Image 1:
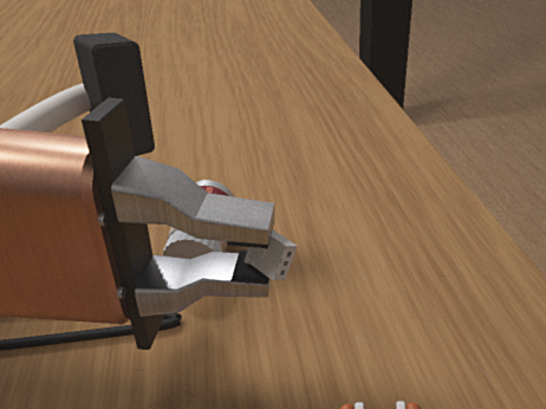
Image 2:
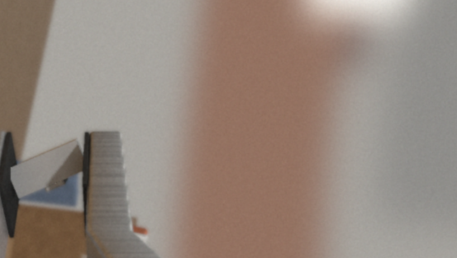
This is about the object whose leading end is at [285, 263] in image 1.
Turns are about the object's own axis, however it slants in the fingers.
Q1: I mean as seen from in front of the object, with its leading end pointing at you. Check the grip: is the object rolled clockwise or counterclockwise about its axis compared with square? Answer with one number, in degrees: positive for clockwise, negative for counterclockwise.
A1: 23

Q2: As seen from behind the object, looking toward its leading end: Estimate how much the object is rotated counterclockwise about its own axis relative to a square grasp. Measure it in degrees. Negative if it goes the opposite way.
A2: 23

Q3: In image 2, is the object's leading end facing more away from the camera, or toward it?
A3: Away
